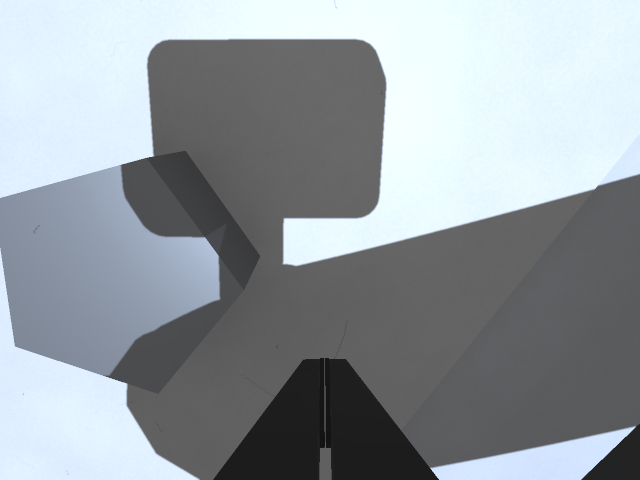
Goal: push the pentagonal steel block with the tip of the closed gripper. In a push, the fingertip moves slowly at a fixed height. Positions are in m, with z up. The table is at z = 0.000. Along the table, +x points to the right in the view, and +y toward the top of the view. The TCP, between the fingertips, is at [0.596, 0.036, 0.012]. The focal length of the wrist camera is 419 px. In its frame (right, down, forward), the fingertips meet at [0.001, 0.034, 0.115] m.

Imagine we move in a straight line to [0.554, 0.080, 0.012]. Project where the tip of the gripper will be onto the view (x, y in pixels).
[154, 208]

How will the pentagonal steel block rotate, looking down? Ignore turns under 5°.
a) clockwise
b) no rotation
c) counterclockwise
c

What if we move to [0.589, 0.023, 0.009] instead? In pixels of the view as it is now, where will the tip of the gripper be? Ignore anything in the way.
[300, 401]

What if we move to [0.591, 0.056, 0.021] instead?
[305, 313]

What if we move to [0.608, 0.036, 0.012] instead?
[368, 365]

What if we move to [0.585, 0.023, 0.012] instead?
[283, 406]
